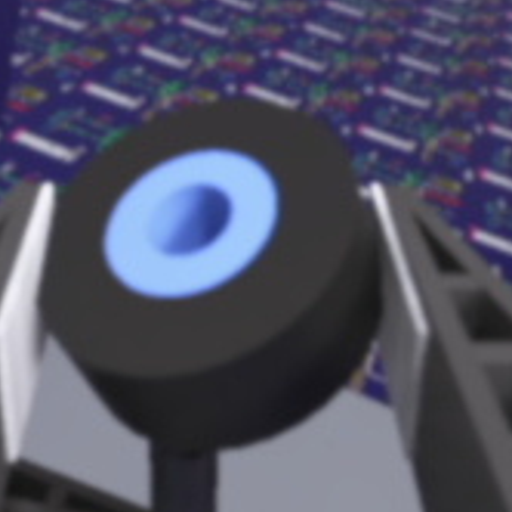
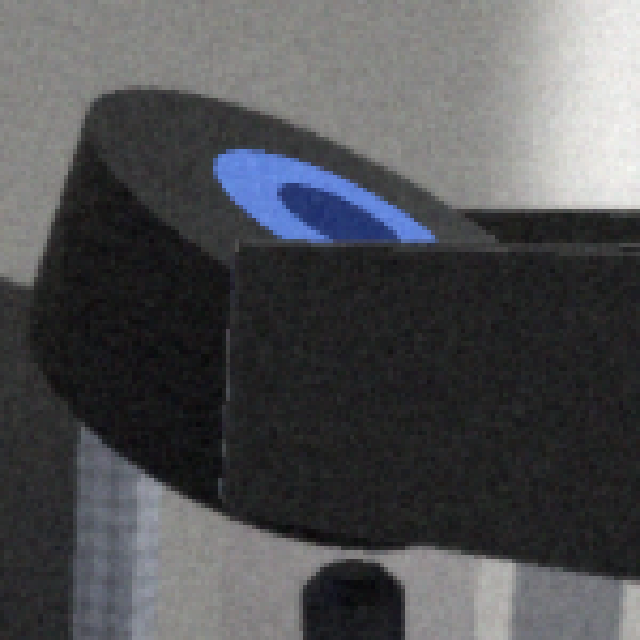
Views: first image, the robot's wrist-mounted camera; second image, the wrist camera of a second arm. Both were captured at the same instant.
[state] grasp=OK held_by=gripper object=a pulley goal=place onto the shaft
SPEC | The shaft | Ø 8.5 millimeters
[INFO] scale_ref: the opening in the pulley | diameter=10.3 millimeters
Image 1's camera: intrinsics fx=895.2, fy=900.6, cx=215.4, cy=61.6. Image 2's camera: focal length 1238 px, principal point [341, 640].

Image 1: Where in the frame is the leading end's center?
[231, 302]

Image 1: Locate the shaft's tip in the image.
[183, 423]

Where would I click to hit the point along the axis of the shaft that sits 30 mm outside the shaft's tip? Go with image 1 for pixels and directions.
[181, 191]

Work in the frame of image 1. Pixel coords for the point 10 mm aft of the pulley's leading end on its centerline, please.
[206, 252]

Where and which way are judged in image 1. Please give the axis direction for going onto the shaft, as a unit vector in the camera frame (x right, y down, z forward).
[0.00, 0.96, 0.26]

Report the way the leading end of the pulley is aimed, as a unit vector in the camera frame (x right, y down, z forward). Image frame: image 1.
[0.31, 0.74, 0.60]

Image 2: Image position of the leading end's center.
[259, 403]

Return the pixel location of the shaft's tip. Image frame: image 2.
[352, 569]

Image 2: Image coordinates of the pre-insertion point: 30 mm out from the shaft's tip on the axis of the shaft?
[344, 172]

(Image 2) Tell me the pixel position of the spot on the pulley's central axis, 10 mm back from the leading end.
[309, 293]

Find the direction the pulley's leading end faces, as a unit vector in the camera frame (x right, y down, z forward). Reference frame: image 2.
[-0.41, 0.73, 0.55]

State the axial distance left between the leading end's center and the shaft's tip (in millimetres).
13

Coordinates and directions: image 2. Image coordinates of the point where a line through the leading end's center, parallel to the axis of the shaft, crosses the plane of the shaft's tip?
[266, 553]

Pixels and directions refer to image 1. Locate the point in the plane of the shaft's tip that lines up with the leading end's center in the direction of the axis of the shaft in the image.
[230, 391]

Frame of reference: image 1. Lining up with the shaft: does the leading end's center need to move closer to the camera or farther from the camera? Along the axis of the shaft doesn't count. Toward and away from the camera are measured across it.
closer

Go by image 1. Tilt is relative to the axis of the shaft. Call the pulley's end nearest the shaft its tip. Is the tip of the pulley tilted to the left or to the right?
The tip is tilted to the right.

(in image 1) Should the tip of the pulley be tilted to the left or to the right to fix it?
The tip should be tilted to the left.

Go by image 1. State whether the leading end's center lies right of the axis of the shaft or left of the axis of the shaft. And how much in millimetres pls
6 mm right

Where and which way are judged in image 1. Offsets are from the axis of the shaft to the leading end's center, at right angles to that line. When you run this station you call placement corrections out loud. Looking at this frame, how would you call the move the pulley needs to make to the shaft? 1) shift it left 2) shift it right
1

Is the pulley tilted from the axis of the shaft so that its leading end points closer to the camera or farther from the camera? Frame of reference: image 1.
farther

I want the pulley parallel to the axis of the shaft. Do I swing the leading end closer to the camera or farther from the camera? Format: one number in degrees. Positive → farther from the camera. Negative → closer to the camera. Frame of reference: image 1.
-24

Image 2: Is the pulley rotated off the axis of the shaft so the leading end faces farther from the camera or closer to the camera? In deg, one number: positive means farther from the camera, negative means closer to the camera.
16

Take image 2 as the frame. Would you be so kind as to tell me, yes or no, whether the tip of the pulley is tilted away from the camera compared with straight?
Yes
